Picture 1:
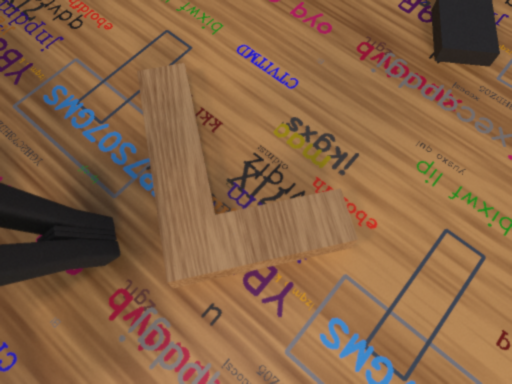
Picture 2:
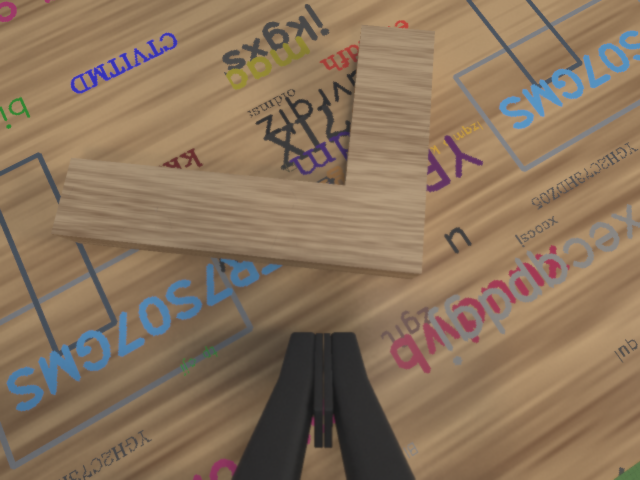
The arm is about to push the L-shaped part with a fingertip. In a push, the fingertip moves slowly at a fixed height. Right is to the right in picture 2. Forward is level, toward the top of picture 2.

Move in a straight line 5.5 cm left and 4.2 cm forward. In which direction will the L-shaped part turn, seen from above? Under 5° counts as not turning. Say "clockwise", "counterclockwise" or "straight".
clockwise

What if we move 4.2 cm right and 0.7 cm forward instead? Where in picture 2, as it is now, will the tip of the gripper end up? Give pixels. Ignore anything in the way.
(443, 327)

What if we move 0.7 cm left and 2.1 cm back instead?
(300, 416)
